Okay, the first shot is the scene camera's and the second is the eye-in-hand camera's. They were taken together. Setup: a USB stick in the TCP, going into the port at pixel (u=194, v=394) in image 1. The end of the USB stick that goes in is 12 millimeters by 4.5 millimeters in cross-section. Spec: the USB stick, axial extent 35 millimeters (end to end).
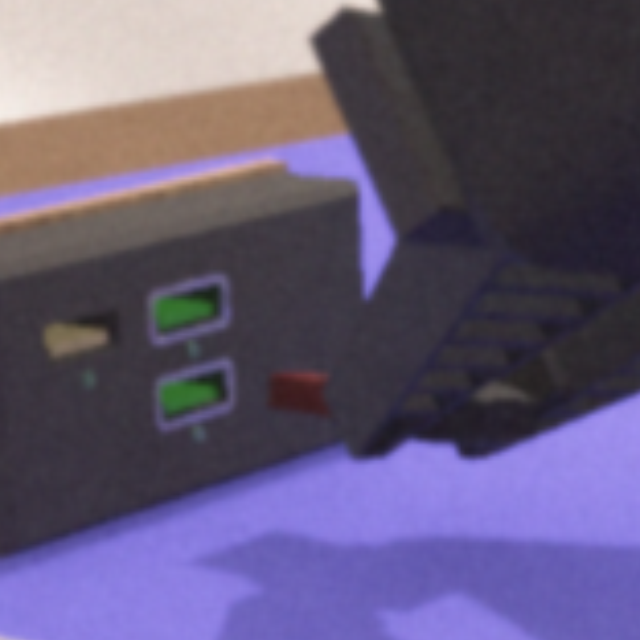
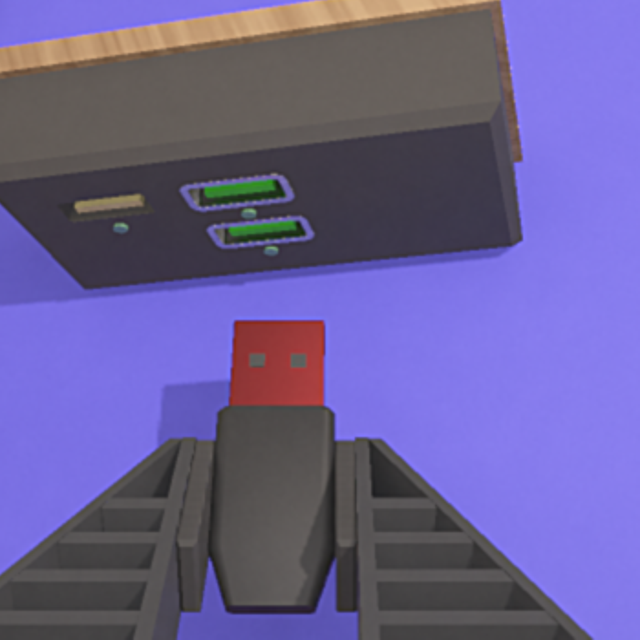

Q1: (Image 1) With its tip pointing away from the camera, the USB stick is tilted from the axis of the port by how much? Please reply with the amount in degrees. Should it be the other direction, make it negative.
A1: 0
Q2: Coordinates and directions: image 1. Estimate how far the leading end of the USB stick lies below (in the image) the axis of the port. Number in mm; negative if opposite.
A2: -3
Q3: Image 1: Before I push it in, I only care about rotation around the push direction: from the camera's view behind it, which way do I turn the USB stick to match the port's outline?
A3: Counterclockwise
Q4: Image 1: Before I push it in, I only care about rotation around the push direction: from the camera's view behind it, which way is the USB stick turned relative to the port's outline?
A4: Clockwise
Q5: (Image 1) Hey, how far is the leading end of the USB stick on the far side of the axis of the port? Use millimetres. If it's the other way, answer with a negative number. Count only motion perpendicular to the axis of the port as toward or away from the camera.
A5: 3
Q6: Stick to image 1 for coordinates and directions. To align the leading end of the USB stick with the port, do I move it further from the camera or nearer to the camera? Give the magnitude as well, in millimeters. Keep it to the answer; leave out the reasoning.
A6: 3 mm nearer
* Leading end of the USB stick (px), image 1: [298, 391]
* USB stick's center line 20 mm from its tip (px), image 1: [418, 407]
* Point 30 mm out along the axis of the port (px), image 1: [366, 423]
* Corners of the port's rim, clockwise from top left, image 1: [159, 385], [227, 365], [229, 403], [162, 424]
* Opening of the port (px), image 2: [260, 232]
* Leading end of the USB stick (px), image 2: [279, 326]
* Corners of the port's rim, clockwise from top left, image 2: [212, 228], [299, 219], [308, 236], [223, 245]
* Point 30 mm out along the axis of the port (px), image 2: [251, 442]
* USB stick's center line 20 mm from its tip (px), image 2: [274, 479]
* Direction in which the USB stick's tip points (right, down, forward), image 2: [0.00, -0.81, 0.58]
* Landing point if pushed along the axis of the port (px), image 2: [283, 224]
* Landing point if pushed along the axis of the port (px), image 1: [213, 377]
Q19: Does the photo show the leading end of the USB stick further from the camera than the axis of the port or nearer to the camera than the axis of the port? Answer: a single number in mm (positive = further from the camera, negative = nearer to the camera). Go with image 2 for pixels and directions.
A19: -2
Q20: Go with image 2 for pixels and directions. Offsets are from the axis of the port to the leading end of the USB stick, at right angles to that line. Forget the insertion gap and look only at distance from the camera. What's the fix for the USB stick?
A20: Move it away from the camera.
